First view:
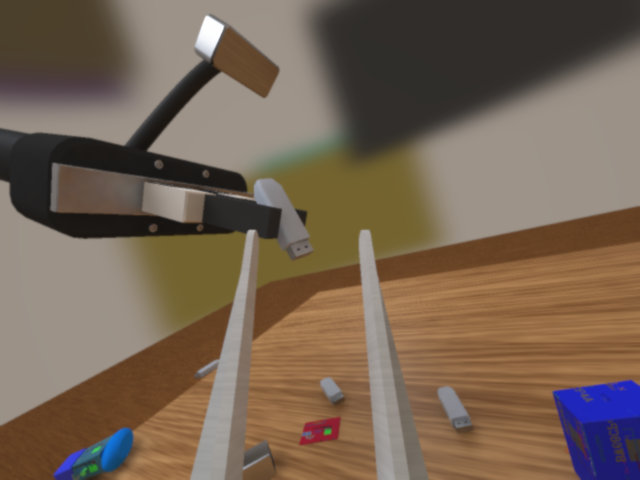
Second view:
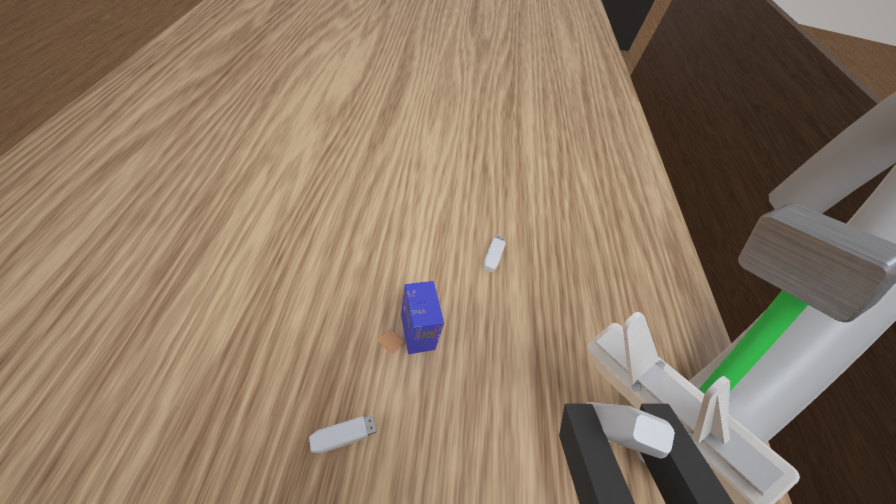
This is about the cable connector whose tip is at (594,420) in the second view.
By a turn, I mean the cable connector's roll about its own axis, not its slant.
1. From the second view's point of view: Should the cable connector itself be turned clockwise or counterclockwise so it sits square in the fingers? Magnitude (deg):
counterclockwise, 22 degrees
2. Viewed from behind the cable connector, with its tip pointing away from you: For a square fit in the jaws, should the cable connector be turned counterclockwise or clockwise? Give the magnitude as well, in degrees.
counterclockwise, 22 degrees
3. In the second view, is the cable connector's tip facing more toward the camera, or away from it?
away
